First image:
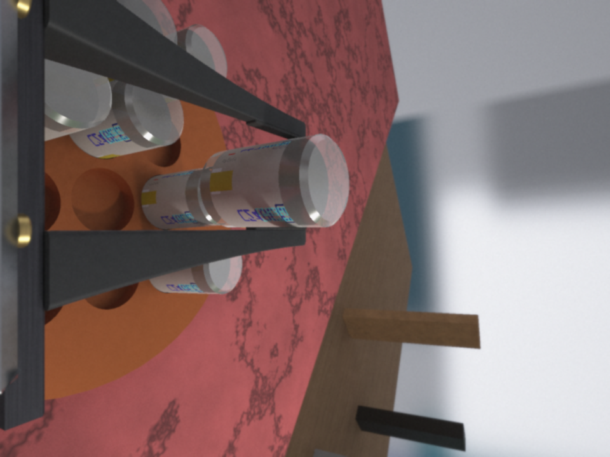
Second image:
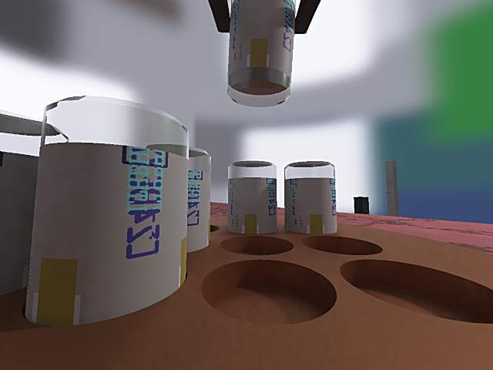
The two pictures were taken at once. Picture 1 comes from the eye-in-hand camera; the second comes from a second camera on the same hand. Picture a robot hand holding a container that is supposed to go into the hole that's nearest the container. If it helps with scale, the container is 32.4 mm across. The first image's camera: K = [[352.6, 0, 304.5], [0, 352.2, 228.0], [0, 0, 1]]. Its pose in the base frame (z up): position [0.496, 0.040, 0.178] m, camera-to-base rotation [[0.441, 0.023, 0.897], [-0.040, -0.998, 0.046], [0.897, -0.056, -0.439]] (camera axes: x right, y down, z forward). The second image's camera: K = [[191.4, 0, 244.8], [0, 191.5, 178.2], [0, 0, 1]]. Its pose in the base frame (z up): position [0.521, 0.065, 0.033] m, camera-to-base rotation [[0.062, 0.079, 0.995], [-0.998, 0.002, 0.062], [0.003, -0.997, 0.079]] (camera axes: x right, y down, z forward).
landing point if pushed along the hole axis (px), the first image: (116, 204)
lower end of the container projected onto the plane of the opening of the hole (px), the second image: (258, 240)
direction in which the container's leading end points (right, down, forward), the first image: [-0.83, 0.00, 0.56]

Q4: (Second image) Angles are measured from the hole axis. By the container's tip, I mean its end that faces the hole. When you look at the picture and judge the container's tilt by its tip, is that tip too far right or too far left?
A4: The tip is too far left.

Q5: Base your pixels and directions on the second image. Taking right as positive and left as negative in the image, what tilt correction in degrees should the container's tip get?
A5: 3°
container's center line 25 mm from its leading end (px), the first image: (272, 185)
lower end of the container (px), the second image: (258, 98)

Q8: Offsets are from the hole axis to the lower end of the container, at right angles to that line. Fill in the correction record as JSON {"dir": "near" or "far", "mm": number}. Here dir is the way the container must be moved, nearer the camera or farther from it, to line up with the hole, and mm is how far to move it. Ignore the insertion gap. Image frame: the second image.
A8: {"dir": "near", "mm": 6}
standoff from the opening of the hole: 72 mm
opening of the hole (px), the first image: (105, 201)
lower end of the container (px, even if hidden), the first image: (227, 189)
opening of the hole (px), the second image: (256, 243)
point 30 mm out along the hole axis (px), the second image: (256, 178)
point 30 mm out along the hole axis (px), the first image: (146, 195)

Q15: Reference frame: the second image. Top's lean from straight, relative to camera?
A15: 8° toward the camera.

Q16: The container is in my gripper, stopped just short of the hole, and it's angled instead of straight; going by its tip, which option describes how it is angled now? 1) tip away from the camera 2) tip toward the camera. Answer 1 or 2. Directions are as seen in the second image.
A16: 1

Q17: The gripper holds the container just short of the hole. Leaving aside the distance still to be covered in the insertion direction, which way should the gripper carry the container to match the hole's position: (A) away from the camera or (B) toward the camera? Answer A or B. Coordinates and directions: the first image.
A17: B

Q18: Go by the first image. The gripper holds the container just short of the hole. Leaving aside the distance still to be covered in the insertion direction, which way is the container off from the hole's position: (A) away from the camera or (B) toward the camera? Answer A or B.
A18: A
